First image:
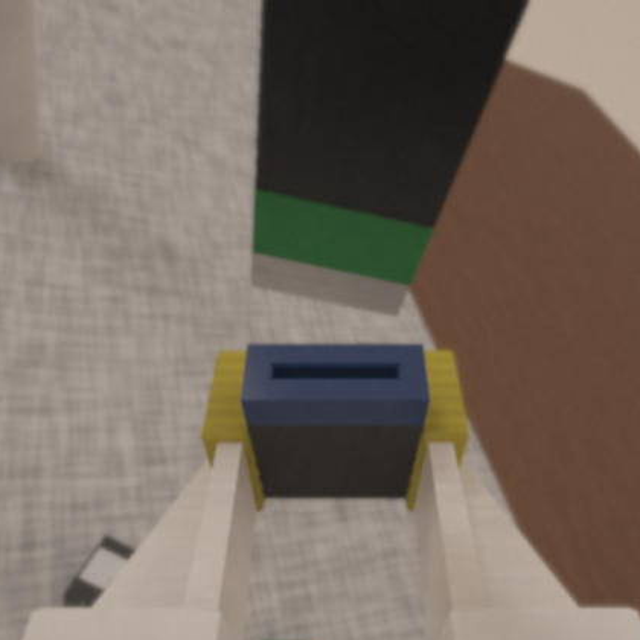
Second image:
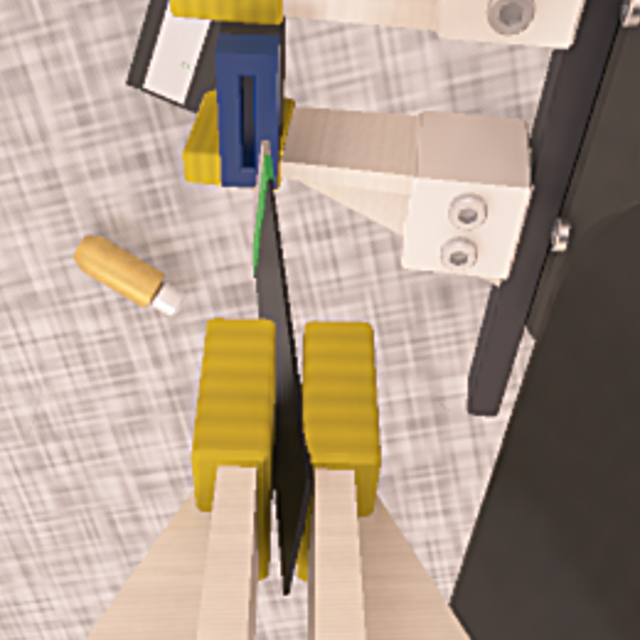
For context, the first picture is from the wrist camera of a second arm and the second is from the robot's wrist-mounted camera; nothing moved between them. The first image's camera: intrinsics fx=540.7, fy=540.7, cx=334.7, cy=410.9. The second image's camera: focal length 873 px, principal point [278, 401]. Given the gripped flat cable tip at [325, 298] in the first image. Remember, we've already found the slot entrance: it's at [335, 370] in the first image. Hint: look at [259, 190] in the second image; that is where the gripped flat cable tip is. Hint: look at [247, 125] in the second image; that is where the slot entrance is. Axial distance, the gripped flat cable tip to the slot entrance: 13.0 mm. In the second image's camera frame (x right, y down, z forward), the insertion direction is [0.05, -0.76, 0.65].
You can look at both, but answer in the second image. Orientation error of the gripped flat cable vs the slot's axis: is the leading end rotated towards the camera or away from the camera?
away

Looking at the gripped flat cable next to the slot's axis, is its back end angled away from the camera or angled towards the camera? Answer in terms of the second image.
towards

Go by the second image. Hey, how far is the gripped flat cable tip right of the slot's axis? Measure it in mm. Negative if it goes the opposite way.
2.5

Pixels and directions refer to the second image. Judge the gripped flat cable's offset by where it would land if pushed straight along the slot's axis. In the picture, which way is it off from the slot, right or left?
right

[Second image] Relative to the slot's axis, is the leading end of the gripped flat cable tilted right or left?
left

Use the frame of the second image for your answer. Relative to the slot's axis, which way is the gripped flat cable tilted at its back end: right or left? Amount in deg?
6° right

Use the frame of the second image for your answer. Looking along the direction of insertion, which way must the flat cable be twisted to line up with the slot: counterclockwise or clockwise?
counterclockwise

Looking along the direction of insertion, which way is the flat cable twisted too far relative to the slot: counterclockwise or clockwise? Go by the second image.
clockwise

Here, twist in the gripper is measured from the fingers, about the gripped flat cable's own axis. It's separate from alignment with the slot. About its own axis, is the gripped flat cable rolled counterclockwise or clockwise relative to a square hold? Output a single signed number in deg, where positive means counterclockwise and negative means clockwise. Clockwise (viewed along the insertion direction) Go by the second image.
-6
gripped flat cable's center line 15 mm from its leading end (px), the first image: [360, 142]
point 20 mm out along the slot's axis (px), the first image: [335, 209]
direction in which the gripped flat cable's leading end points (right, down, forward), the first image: [-0.16, 0.46, 0.87]
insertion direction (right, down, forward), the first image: [0.00, 0.57, 0.82]
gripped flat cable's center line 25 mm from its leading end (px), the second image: [271, 302]
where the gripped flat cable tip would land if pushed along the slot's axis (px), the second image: [265, 131]
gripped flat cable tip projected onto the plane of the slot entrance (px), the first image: [327, 388]

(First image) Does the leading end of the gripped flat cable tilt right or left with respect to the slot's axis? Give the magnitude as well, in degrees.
9° left

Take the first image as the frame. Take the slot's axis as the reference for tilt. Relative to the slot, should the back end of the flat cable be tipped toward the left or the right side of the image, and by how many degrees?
Toward the left side, 9 degrees

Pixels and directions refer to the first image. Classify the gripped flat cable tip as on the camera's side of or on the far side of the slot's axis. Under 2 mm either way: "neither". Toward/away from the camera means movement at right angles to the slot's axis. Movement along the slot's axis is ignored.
camera's side
